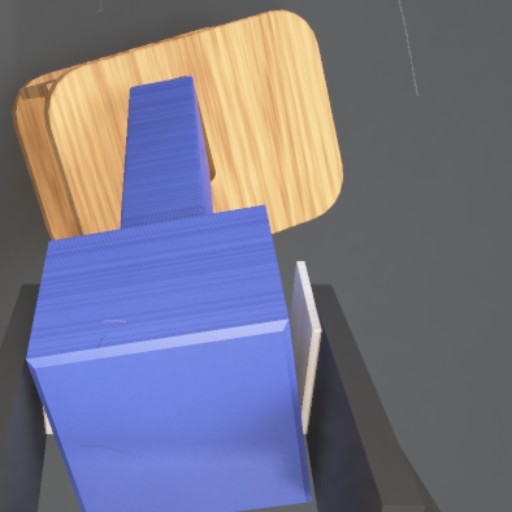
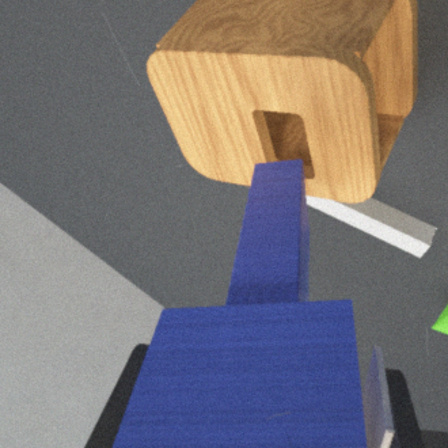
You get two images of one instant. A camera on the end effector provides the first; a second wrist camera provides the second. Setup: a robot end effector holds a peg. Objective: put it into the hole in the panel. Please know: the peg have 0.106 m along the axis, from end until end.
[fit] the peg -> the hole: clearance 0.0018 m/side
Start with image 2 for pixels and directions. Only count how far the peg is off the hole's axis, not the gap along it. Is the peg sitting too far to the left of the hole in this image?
No
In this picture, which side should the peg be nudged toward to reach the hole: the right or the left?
It should be nudged toward the left.
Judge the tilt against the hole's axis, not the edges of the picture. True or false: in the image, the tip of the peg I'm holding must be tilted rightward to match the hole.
True
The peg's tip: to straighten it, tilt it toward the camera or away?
Toward, by 29°.
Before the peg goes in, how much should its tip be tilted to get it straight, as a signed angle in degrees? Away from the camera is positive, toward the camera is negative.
-29°
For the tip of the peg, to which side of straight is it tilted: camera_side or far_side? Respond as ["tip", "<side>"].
["tip", "far_side"]
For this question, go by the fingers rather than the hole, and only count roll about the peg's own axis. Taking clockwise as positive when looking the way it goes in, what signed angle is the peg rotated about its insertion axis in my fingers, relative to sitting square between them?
-11°
